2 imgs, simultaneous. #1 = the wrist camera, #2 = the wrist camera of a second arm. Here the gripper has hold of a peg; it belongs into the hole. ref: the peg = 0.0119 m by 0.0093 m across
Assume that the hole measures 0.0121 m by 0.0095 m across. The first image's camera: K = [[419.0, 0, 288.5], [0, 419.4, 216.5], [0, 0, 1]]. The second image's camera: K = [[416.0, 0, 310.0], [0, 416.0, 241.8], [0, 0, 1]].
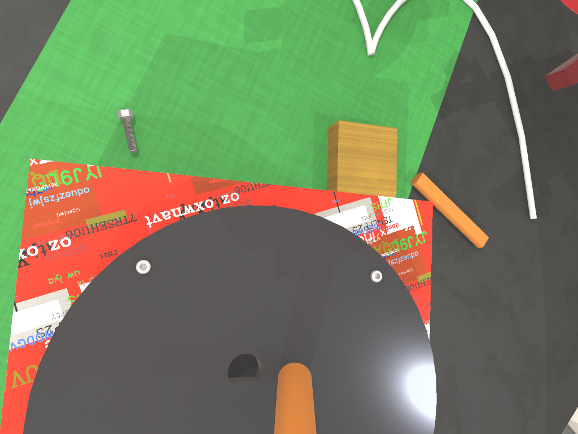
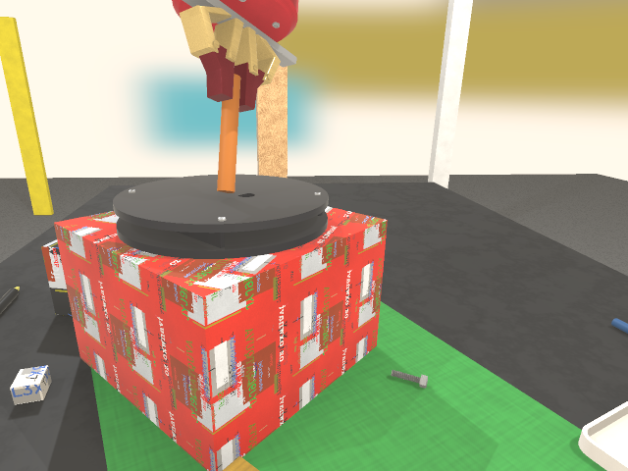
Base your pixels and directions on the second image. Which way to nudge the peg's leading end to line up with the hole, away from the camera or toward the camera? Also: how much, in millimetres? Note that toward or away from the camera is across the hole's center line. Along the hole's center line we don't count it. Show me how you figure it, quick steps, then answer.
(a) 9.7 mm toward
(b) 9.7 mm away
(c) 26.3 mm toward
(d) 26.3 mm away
The second image: tip at (225, 191), hole at (246, 195)
The first image: tip at (294, 378), hole at (244, 371)
Let g be the gap along the axis, d the offset away from the second image's camera, and s the offset to the right in the second image
s ≈ -14.0 mm
In the second image it looks 2.4 mm out along the axis: 0.97 g + 0.23 d + 0.01 s = 2.4
In the first image it looks 12.0 mm across the axis (right is positive): -0.99 d - 0.17 s = 12.0
Solving: g = 4.9 mm, d = -9.7 mm
=> b

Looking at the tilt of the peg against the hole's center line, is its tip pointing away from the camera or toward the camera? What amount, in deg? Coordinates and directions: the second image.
21° toward

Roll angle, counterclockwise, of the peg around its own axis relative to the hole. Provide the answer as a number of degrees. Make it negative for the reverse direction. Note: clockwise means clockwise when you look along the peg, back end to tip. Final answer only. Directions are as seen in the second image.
6
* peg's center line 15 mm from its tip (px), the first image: (294, 402)
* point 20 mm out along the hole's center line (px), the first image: (258, 389)
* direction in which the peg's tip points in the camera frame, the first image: [0.01, -0.13, 0.99]
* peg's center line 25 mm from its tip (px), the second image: (227, 155)
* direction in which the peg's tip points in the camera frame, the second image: [-0.05, 1.00, -0.03]
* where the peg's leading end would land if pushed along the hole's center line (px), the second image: (226, 198)
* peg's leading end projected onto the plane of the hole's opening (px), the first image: (290, 374)

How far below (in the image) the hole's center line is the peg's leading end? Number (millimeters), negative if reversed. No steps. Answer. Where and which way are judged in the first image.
2.7

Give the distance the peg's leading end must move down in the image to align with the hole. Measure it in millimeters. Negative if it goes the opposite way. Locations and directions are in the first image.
-2.7
